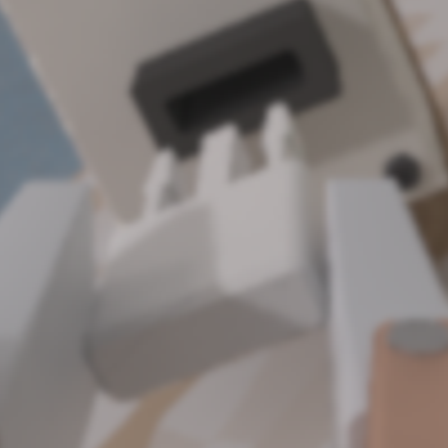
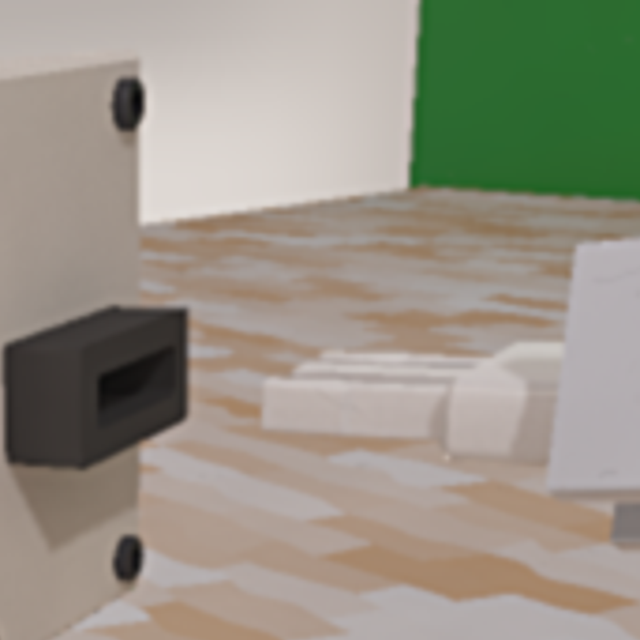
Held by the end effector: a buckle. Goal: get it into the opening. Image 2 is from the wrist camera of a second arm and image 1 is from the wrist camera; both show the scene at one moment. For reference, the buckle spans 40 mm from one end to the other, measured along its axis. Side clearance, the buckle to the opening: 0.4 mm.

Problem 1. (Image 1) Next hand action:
It's lined up and straight, so guide it straight in.
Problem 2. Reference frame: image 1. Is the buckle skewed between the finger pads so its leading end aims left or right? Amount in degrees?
0°
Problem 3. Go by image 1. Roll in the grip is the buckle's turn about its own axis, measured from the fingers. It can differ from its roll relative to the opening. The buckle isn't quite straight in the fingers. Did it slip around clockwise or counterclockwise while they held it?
It slipped around counterclockwise, 23 degrees.
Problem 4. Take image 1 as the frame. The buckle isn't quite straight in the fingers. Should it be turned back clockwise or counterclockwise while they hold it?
It should be turned back clockwise, 23 degrees.
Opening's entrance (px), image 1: (235, 92)
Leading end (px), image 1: (228, 146)
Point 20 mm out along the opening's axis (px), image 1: (228, 154)
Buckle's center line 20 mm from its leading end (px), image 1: (218, 226)
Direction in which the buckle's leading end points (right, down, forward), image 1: [-0.02, -0.26, 0.97]
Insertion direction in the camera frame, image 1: [-0.02, -0.25, 0.97]
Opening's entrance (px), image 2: (137, 386)
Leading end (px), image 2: (294, 390)
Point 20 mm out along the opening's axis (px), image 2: (311, 393)
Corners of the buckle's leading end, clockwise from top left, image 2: (263, 381), (326, 351), (323, 398), (262, 431)
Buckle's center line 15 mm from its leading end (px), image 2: (437, 397)
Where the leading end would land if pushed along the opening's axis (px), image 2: (137, 383)
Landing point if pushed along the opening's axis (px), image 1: (235, 90)
